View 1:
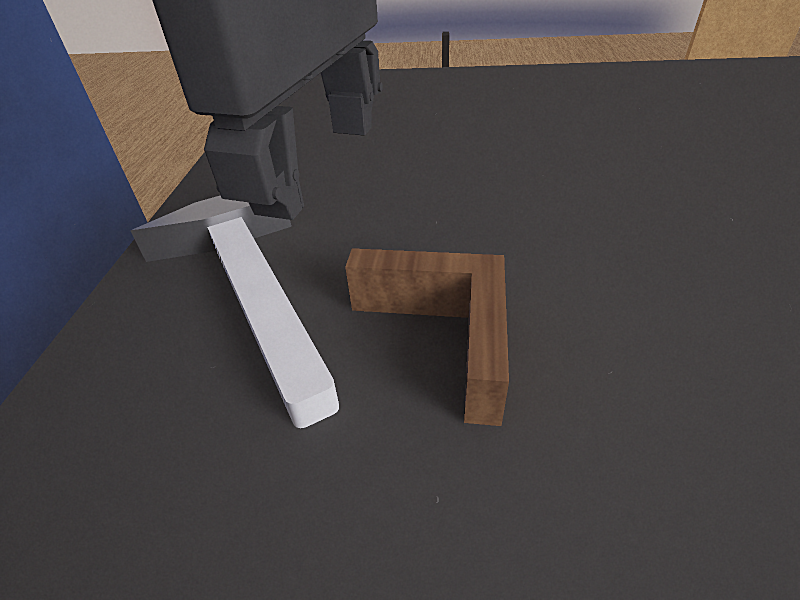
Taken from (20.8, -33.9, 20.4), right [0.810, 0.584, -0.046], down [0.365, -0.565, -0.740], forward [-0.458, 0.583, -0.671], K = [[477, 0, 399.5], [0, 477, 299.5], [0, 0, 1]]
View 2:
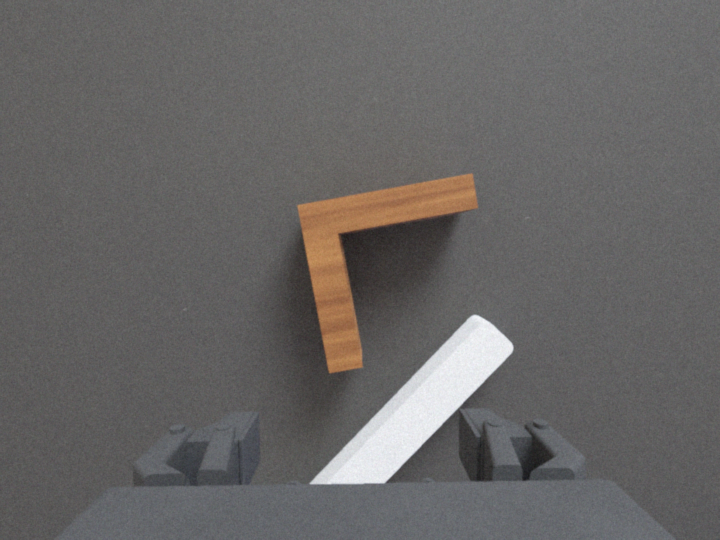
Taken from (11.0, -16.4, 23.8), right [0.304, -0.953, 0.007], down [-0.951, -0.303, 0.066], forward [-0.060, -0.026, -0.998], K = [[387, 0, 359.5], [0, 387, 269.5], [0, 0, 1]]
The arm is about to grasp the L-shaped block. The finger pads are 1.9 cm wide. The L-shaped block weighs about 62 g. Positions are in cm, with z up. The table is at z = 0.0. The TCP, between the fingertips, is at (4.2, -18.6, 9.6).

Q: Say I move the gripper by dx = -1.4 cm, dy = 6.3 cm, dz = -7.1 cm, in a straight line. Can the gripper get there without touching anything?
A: No
